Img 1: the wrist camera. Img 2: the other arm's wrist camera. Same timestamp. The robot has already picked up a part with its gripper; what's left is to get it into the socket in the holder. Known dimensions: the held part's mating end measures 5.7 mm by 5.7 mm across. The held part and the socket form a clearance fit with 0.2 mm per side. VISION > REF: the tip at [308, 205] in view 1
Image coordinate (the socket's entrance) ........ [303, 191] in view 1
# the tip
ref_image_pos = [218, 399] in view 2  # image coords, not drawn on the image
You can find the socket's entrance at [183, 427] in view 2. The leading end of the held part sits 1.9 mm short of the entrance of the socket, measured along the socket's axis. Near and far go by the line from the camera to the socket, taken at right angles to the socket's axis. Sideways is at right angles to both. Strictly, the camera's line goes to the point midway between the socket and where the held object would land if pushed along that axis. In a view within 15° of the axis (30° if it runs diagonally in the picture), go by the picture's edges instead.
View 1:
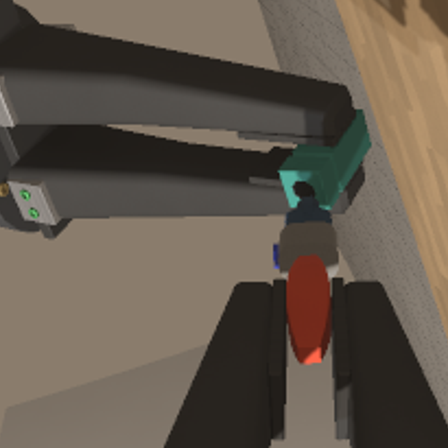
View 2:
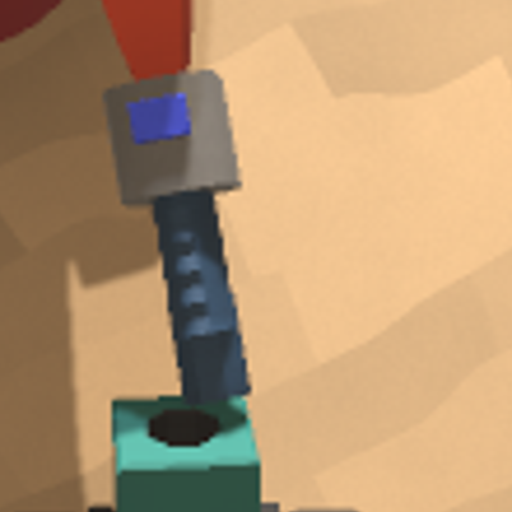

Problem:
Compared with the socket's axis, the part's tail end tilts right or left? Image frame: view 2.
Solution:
left
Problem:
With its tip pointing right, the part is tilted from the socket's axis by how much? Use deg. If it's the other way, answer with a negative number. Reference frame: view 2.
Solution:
9
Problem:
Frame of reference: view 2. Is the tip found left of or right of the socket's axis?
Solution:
right
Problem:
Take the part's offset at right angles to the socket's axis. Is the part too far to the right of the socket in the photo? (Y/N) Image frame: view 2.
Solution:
Y
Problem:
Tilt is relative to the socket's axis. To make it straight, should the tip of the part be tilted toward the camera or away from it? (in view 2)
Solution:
The tip should be tilted 26° away from the camera.
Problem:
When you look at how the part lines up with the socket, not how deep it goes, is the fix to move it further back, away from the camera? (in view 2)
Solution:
No
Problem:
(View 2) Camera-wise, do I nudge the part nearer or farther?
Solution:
nearer
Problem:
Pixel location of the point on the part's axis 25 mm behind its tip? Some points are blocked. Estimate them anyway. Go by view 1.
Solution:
[308, 256]
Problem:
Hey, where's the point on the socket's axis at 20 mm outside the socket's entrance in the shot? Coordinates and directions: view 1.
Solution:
[269, 240]
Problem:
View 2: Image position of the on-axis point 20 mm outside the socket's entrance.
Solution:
[180, 216]
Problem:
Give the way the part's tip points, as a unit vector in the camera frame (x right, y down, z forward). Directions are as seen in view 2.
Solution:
[0.17, 0.98, -0.09]
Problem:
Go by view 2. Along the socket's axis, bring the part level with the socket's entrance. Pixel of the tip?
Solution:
[218, 418]
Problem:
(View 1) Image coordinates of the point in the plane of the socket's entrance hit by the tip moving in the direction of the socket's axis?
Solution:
[311, 201]
